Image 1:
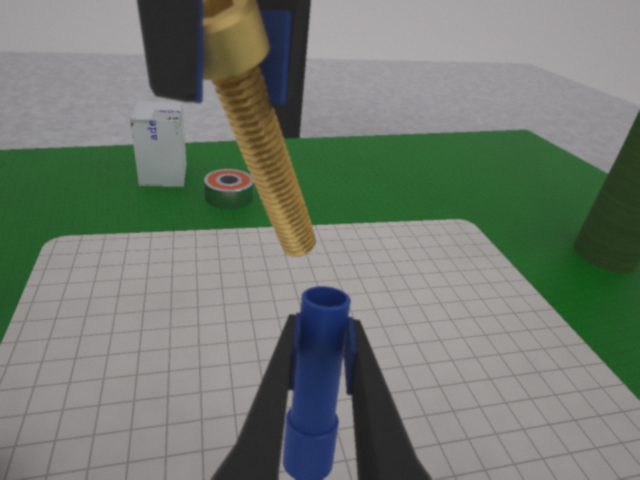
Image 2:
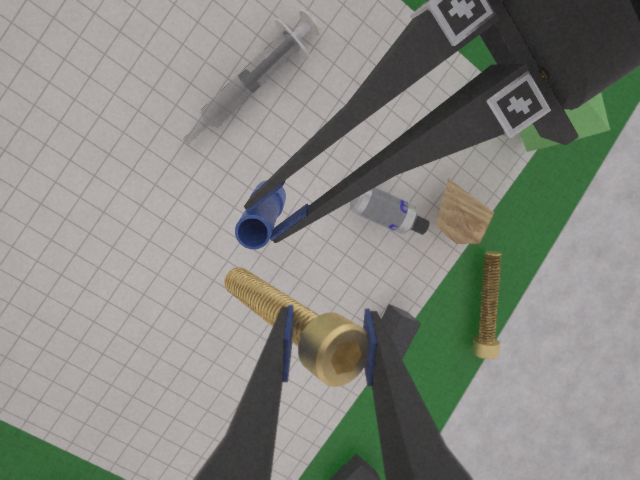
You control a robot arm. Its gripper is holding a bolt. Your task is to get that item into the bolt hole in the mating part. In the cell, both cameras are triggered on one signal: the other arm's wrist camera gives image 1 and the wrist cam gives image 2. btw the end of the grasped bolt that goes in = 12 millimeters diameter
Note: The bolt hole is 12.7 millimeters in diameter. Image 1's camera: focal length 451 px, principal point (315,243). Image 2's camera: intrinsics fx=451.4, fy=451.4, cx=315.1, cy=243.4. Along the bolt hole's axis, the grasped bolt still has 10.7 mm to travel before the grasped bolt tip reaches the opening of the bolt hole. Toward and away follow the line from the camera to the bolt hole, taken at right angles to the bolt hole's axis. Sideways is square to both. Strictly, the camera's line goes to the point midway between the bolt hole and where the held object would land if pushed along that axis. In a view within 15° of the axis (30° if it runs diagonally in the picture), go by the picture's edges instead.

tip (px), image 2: (236,280)
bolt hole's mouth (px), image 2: (252,232)
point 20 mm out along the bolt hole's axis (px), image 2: (245,248)

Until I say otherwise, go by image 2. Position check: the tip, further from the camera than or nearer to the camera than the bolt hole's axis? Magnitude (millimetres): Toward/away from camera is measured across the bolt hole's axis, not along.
further, 18 mm

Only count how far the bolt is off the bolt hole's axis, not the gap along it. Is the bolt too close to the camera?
No.
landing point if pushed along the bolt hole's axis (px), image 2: (241,270)
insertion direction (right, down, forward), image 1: [-0.09, 0.93, 0.36]
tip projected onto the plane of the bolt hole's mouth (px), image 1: (297,273)
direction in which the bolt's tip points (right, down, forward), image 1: [0.21, 0.63, 0.75]

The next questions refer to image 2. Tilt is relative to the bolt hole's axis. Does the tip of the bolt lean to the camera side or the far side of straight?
It leans to the far side, by 20°.

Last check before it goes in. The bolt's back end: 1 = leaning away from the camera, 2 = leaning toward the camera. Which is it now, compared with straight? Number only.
2
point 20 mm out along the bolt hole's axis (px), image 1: (333,236)
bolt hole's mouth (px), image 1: (326,296)

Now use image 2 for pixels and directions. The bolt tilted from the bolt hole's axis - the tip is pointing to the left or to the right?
left

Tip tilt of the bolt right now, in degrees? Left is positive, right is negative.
+28°
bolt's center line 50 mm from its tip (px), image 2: (297,322)
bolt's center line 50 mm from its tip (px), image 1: (252,117)
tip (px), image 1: (299,244)
